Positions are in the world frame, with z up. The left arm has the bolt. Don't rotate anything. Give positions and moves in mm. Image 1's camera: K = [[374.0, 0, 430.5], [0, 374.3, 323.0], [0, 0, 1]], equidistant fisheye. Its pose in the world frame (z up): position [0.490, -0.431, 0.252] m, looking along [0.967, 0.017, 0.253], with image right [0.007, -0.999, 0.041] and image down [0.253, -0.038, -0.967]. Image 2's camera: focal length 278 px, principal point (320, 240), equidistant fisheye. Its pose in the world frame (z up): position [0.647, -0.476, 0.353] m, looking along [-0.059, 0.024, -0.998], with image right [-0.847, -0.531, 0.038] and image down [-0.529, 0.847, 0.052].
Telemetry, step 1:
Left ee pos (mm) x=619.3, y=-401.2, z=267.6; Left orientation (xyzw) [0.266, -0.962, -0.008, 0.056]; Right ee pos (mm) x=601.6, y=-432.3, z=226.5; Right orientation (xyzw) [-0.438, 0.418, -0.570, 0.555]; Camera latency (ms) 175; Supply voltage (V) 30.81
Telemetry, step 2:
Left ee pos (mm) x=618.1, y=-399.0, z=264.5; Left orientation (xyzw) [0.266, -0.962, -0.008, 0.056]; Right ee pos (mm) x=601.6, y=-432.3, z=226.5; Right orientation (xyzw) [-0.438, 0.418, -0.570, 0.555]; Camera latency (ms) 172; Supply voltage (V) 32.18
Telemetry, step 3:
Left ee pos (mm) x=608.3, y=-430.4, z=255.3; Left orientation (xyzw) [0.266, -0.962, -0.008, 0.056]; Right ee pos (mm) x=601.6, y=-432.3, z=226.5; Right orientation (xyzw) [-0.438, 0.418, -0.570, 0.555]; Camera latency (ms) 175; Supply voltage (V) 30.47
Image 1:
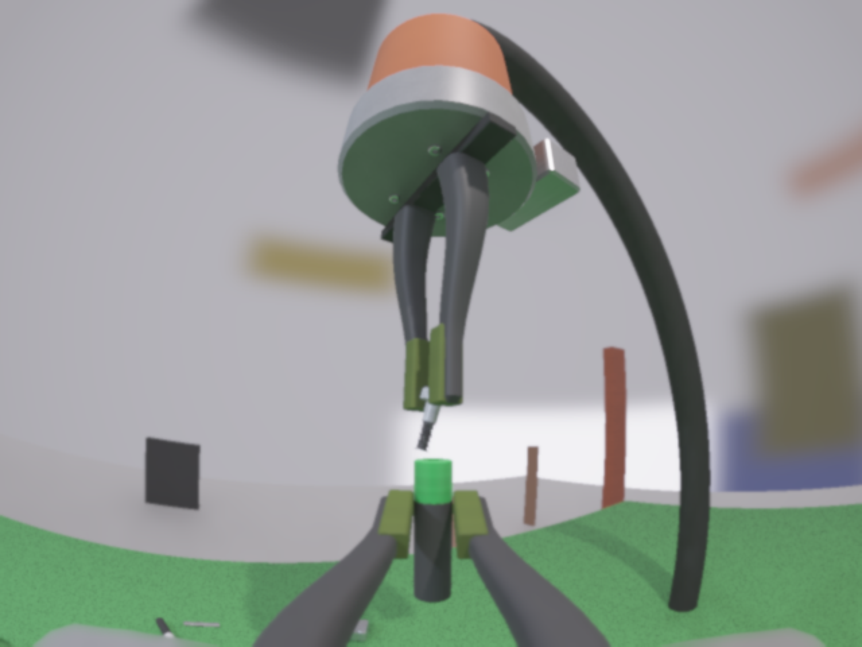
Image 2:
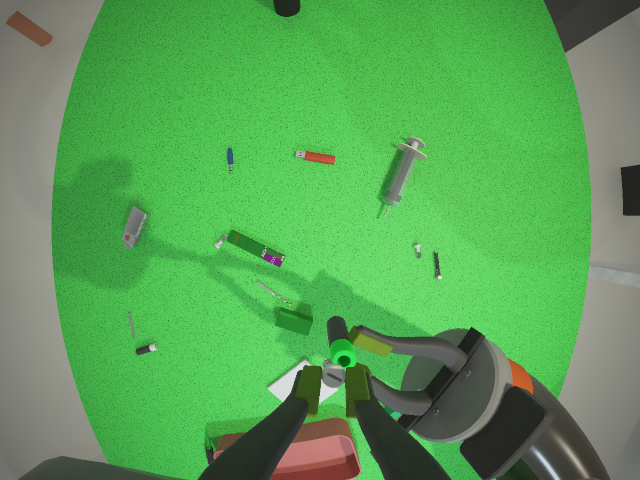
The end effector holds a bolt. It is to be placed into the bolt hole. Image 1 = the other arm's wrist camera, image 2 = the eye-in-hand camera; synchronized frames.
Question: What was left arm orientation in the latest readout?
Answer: [0.266, -0.962, -0.008, 0.056]
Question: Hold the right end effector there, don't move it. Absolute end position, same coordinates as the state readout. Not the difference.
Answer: x=601.6, y=-432.3, z=226.5
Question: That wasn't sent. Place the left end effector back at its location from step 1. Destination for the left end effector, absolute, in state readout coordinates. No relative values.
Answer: x=619.3, y=-401.2, z=267.6
